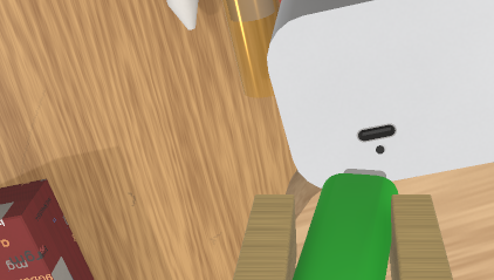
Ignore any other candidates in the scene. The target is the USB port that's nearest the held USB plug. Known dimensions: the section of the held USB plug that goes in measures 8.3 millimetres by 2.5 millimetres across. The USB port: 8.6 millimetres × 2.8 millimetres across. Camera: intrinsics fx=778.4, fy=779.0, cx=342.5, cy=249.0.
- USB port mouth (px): (376, 132)
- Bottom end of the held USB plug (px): (365, 174)
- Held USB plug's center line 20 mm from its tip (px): (351, 230)
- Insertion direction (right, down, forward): [0.01, -0.54, 0.84]
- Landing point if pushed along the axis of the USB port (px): (362, 115)
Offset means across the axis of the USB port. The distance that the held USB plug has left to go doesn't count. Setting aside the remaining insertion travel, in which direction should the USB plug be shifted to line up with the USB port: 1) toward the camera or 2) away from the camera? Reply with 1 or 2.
2
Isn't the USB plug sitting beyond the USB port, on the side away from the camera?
No
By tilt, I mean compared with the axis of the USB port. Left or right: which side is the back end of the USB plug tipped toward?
Left
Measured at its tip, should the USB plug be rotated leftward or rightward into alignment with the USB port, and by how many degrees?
Leftward, 8°
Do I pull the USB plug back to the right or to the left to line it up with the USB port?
right
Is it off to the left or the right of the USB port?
left
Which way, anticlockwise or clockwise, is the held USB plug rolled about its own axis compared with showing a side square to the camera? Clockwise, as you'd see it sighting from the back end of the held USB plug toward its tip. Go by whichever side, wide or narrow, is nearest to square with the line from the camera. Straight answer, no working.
Anticlockwise
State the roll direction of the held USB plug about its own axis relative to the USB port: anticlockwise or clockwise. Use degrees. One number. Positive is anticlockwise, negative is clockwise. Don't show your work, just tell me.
-12
